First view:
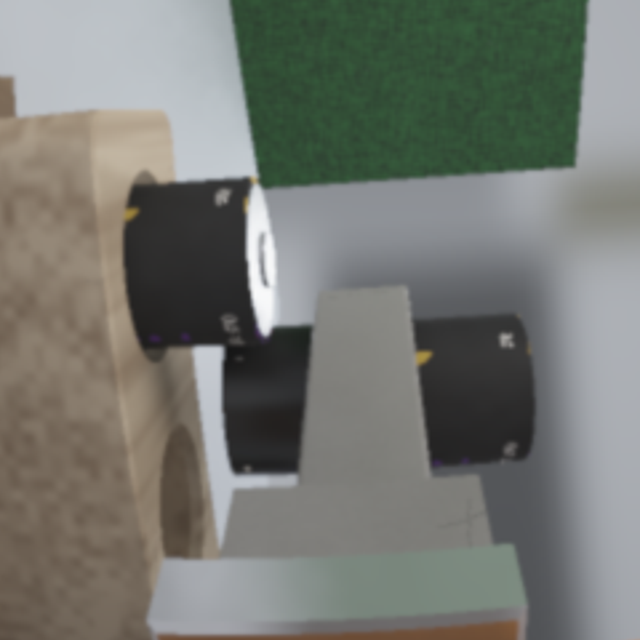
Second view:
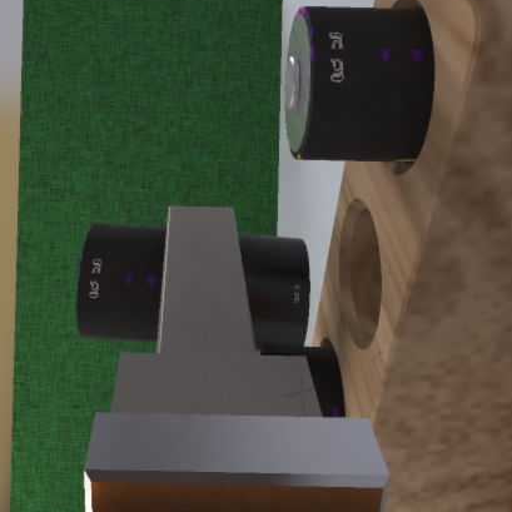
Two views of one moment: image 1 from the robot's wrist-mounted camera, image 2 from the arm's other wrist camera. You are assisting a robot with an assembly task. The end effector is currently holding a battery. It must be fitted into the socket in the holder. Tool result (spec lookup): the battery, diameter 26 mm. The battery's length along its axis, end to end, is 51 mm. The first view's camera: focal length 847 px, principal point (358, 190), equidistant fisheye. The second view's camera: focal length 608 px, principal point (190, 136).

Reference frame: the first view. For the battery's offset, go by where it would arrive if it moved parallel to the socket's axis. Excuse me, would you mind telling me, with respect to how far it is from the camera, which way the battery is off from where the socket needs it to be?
Too far from the camera
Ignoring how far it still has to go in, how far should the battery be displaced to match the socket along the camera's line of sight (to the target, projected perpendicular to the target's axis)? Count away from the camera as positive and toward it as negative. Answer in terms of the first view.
-2.5 mm
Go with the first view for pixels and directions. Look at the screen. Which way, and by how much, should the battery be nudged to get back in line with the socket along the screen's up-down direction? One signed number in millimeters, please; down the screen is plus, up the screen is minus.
+18.6 mm
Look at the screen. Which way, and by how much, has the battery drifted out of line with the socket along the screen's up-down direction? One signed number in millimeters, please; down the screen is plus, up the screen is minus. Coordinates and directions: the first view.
-18.6 mm
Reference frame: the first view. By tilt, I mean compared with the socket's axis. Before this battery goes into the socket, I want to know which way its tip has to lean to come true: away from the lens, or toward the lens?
Away from the lens
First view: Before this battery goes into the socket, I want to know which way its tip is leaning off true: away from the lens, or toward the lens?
Toward the lens
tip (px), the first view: (231, 402)
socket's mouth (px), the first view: (184, 510)
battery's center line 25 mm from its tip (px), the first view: (376, 396)
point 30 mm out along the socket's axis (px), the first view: (361, 505)
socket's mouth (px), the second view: (357, 272)
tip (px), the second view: (300, 294)
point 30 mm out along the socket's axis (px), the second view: (212, 268)
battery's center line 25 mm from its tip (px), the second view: (193, 286)
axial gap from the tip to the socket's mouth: 0.0085 m
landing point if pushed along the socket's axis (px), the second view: (336, 295)
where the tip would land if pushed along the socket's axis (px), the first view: (183, 403)
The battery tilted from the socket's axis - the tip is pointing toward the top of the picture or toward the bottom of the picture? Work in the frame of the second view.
down
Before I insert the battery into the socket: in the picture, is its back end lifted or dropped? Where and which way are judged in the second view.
Lifted
